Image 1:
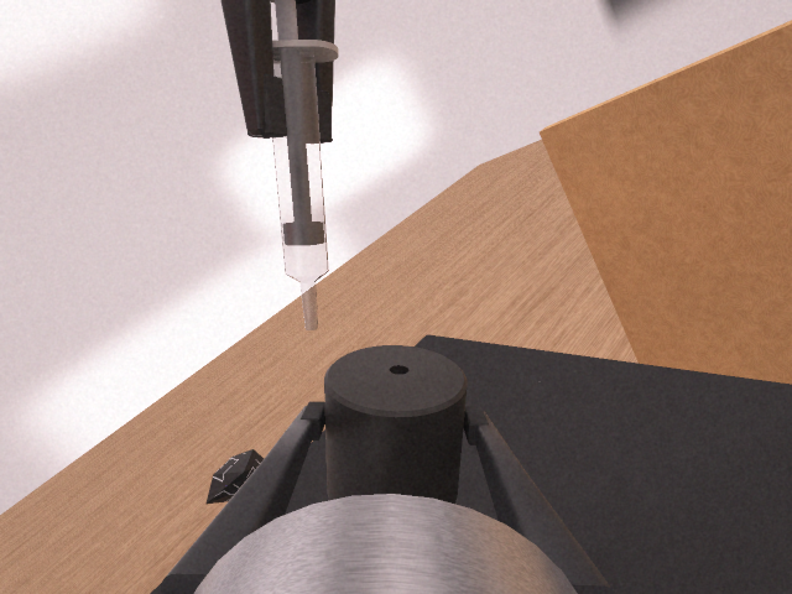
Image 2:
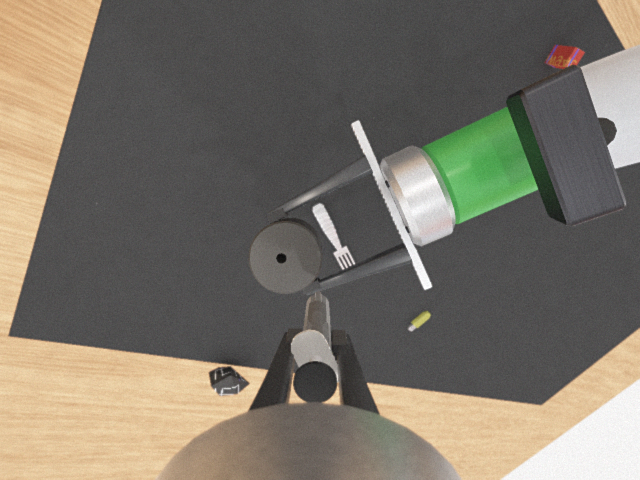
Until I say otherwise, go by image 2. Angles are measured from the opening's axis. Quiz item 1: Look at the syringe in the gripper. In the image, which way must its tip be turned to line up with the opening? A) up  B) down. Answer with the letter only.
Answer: B

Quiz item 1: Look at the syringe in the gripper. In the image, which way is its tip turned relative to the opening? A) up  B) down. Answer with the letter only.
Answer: A

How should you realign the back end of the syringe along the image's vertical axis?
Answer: Tilt it up

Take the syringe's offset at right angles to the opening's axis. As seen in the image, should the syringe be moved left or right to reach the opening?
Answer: Left

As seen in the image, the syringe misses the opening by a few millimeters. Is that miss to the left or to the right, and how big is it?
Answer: To the right, 25.9 mm

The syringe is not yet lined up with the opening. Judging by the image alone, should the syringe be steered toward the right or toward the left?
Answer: Toward the left

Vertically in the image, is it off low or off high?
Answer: Low

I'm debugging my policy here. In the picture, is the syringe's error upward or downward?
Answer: Downward
